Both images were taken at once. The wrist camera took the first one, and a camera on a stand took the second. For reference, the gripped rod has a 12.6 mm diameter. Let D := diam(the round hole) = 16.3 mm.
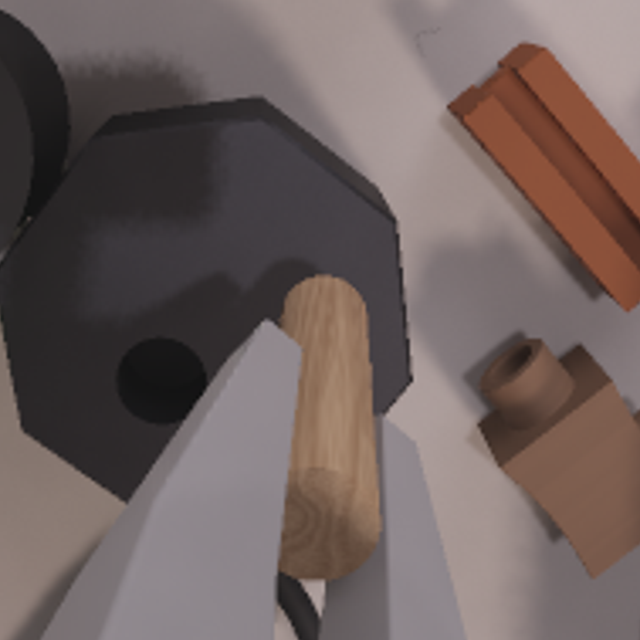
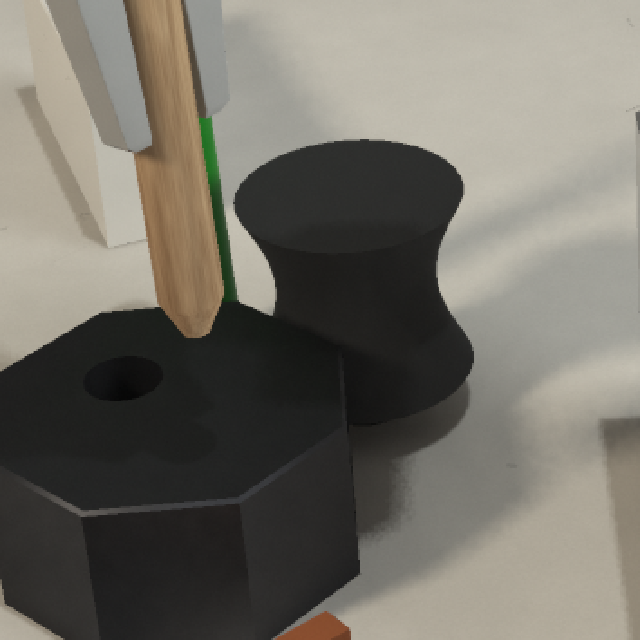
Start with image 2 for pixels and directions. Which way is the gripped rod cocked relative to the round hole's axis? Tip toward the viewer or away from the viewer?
toward

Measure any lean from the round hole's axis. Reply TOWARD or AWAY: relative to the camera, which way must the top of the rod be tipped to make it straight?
TOWARD

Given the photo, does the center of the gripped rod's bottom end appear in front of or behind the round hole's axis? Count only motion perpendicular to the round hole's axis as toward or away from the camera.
in front

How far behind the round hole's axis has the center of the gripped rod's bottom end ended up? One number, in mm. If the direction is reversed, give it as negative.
-31.4

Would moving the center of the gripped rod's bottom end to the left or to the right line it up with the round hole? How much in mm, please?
15.3 mm left

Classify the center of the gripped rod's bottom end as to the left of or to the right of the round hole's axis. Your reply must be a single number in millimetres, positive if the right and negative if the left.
15.3

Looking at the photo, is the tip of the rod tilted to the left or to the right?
To the right.

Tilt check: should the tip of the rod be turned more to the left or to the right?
left
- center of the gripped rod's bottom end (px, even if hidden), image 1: (324, 302)
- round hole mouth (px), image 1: (161, 381)
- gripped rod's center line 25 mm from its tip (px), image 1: (322, 357)
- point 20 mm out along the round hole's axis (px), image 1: (153, 419)
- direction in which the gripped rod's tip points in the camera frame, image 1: [-0.04, -0.37, 0.93]
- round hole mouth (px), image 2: (123, 378)
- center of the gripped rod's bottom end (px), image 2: (196, 331)
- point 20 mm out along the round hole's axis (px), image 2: (111, 294)
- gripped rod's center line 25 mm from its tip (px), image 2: (177, 211)
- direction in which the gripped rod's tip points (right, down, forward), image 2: [0.11, 0.90, 0.41]
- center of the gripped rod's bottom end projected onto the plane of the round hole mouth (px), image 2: (211, 455)
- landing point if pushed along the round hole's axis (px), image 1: (315, 260)

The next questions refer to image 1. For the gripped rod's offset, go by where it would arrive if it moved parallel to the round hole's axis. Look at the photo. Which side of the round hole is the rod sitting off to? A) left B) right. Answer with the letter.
B

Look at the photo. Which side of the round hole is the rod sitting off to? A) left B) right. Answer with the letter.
B

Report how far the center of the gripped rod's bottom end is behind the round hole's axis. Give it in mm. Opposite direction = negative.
-22.9
